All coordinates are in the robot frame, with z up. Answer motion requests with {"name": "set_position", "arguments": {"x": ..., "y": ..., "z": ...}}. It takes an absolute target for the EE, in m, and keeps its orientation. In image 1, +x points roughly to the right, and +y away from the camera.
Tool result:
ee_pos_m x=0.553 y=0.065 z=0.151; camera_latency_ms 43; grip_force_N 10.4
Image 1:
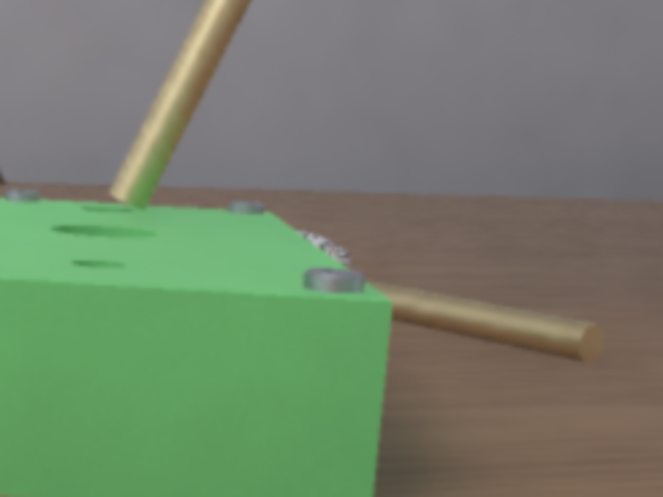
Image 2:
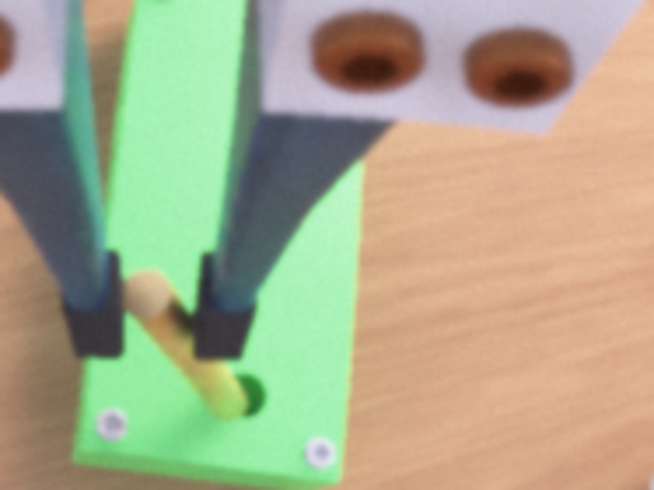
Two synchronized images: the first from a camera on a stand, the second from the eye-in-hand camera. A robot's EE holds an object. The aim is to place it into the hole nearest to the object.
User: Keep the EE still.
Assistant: {"name": "set_position", "arguments": {"x": 0.553, "y": 0.065, "z": 0.151}}
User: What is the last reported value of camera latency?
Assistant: 43 ms
